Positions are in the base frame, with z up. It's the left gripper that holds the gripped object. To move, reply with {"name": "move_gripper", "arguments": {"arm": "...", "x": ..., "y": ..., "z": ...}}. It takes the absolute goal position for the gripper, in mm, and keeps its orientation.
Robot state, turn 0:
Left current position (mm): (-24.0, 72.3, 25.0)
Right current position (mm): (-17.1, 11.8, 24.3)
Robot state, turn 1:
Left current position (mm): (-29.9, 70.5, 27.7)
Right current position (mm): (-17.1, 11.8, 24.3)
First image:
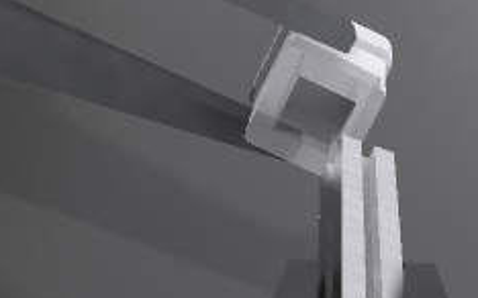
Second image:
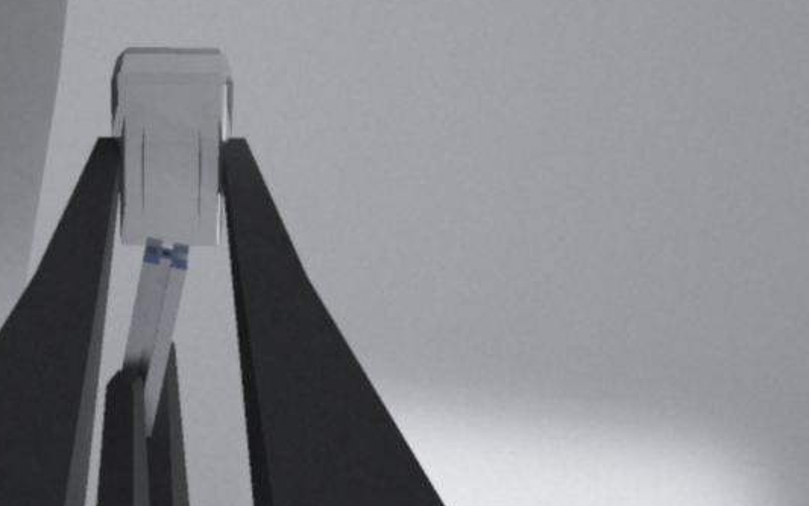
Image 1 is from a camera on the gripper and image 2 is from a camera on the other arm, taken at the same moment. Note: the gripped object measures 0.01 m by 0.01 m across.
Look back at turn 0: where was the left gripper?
(-24.0, 72.3, 25.0)
